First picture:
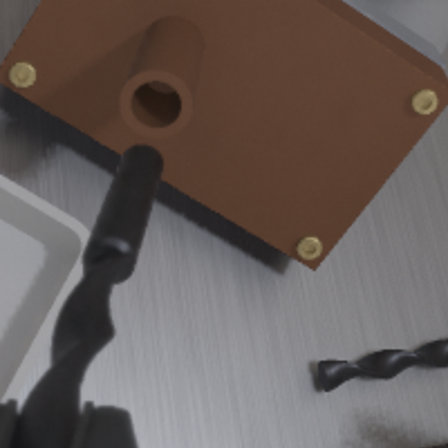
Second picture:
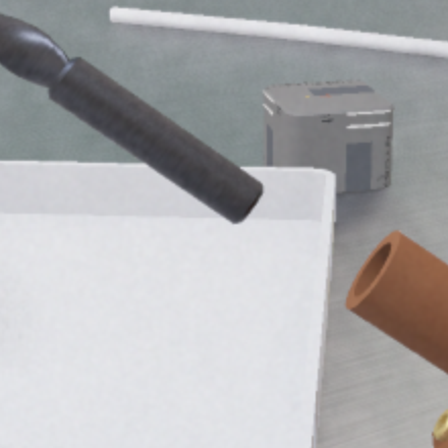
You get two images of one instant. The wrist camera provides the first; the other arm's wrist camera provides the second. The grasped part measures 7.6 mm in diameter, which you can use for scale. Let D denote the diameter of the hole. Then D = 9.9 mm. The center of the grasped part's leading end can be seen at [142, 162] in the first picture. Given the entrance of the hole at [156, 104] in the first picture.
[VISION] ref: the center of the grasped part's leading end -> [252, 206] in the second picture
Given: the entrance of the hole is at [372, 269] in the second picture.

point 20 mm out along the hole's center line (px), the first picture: [143, 148]
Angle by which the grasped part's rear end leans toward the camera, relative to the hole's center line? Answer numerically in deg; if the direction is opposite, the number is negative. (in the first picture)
1
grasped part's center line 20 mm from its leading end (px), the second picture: [140, 130]
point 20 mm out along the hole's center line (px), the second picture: [265, 198]
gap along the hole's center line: 21 mm
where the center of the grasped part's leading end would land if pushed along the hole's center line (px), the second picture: [365, 281]
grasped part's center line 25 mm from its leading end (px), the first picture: [118, 232]
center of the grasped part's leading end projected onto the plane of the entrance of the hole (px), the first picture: [156, 115]
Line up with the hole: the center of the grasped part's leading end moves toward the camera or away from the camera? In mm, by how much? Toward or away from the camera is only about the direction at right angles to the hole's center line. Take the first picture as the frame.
toward, 2 mm
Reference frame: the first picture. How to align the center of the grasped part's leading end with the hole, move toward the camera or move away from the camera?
toward
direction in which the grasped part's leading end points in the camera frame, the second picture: [0.79, 0.58, 0.20]
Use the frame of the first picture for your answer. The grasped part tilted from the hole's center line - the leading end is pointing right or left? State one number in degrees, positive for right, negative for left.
1
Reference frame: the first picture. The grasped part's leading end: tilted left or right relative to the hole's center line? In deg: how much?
right, 1°
